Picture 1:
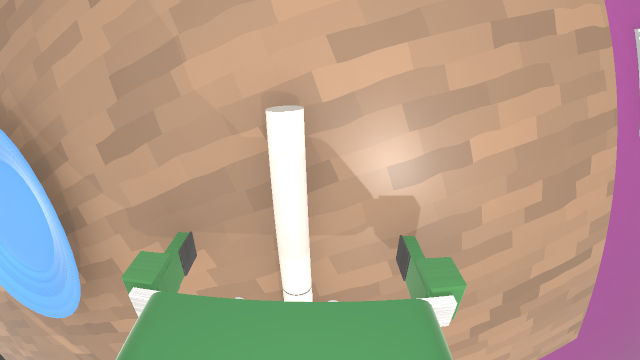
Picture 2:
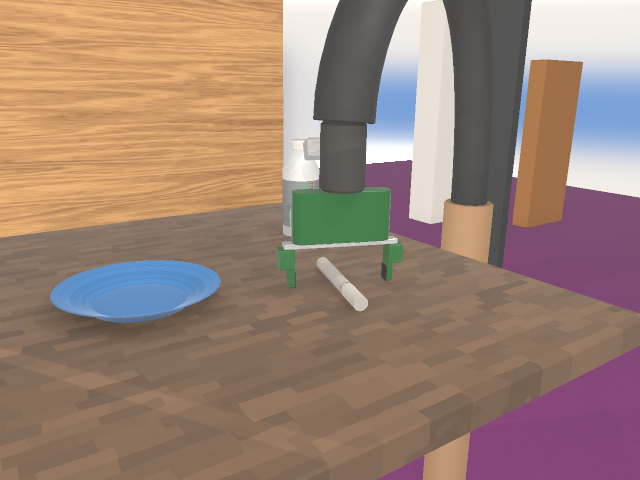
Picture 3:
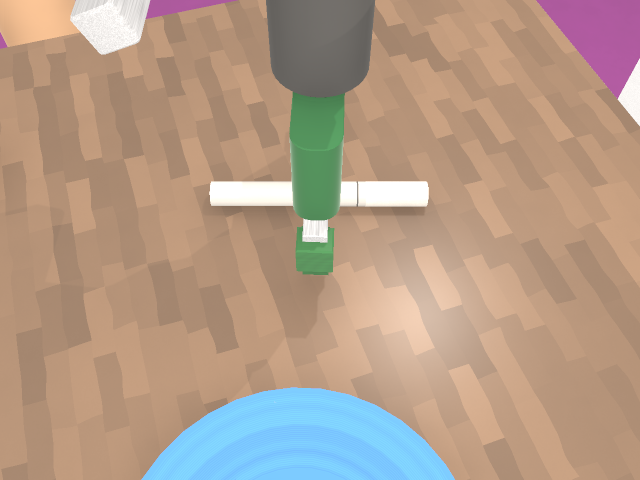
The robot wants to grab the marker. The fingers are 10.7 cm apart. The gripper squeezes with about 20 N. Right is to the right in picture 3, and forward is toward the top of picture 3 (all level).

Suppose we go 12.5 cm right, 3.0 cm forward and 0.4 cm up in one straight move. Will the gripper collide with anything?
No.
